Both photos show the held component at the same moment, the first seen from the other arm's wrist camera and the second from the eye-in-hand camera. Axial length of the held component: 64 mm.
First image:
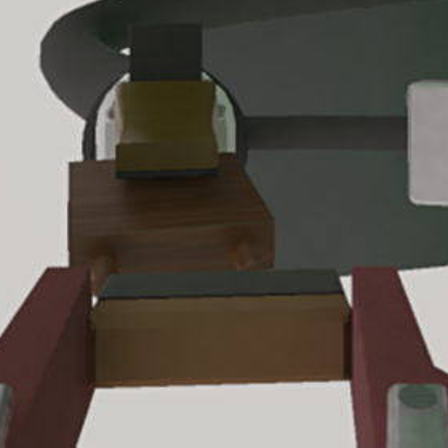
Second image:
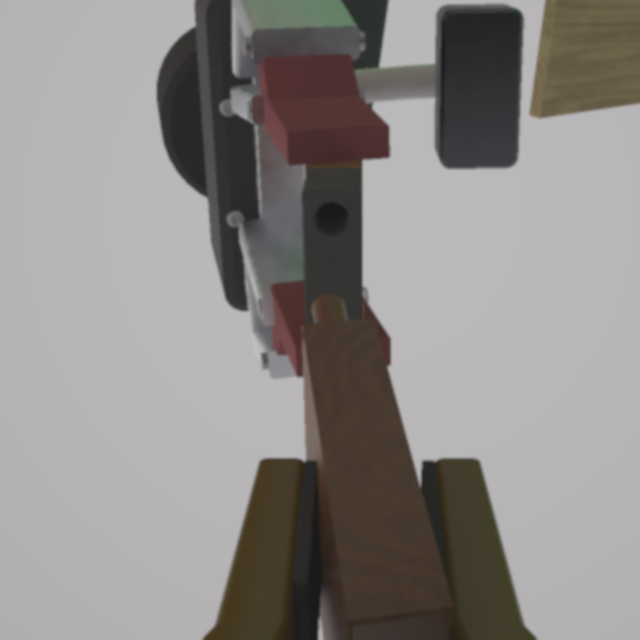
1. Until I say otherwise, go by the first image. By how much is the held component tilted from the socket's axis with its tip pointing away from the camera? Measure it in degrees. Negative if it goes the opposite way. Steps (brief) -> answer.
Tip at (182,281)
50 mm back along its center line: (157,193)
If it were straight, that would be at (197,223)
The difference has a component of 24.5 px closer to the camera
At about 4.04 px/mm, that's 24.5 / 4.04 = 6.1 mm
Its rear end leans asin(6.1 / 50) = 7° that way, so its tip points farther from the camera
Answer: +7

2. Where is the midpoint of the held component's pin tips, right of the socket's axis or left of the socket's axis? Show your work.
Tip at (182,281), socket at (224,302)
Gap along the axis ≈ 15.3 mm
Pushed straight in, it lands at (175,306)
Its miss has a component of 47.6 px left
Scale that way ≈ 5.68 px/mm
Offset = 47.6 / 5.68 = 8.4 mm
Answer: left

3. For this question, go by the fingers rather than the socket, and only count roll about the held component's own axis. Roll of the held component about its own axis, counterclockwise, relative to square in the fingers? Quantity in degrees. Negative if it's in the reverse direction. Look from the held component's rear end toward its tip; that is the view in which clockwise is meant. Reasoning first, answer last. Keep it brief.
Across its tip, its midline runs from (91,289) to (268,273)
Square in the fingers, that would run from (91,288) to (268,274)
So it's rolled about 1° clockwise
Answer: -1

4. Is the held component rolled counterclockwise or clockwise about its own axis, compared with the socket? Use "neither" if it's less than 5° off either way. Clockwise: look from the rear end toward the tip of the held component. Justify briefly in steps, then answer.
Across its tip, its midline runs from (91,289) to (268,273)
Matched to the socket, that would run from (91,289) to (268,273)
So it's rolled about 0°
Answer: neither

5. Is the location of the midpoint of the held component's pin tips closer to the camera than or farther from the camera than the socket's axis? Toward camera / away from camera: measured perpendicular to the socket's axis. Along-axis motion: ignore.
farther

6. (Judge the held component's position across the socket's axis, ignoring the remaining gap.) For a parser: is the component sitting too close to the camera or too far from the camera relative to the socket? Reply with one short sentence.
It is too far from the camera.

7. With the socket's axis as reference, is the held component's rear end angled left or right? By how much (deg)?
12° left

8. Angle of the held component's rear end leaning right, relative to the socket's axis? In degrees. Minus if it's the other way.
-12
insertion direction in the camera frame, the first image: [0.05, -0.01, -1.00]
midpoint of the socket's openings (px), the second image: (333,289)
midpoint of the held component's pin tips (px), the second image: (328,370)
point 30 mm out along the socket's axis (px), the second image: (326,369)
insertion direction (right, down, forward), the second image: [0.00, -0.34, 0.94]
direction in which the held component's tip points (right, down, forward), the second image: [-0.16, -0.51, 0.84]
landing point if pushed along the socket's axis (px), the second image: (331,330)
